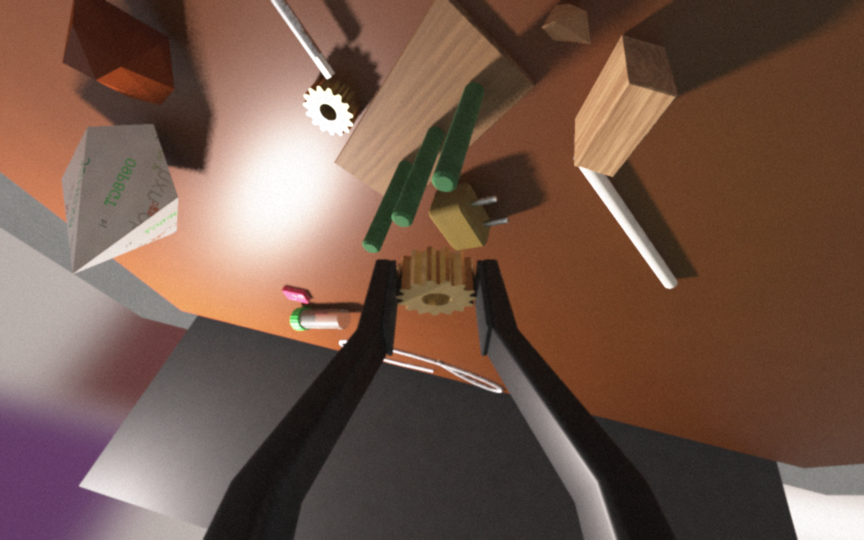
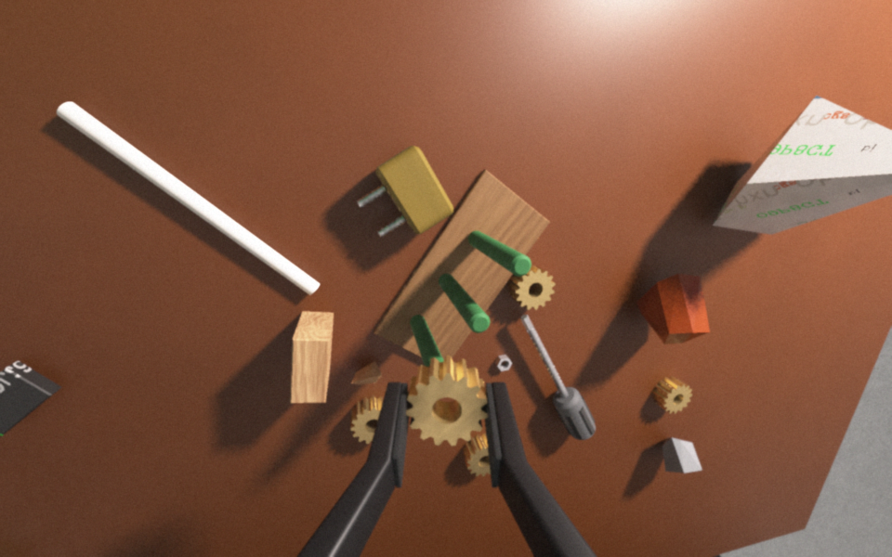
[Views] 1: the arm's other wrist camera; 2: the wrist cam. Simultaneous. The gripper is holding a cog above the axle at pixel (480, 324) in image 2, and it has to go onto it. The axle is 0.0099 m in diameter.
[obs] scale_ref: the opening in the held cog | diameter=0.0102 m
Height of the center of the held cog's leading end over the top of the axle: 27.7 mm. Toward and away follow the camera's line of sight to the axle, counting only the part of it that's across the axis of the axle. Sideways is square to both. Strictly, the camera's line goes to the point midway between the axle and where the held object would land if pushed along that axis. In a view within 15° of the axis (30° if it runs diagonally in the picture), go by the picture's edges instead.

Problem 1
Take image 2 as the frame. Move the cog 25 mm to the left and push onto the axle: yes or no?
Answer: No. That move goes the wrong way. Tilt the cog's back end 10.5° to the right and 9.8° away from the viewer, pivoting on its leading end. Move the cog 25 mm to the right. Then guide it straight on.
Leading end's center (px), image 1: (436, 267)
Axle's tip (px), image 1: (401, 221)
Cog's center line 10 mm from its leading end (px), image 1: (436, 292)
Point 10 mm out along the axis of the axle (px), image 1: (394, 238)
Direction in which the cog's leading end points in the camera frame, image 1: [0.00, -0.86, 0.50]
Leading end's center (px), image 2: (446, 389)
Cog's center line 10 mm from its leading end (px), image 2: (446, 405)
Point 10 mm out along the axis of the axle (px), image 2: (488, 334)
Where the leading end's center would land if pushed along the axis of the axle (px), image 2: (431, 353)
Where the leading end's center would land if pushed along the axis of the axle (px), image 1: (452, 212)

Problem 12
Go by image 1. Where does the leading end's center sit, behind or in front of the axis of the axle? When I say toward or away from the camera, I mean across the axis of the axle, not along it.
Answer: In front

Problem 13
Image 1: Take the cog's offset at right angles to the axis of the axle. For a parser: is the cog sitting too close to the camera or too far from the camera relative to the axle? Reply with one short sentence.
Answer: It is too close to the camera.
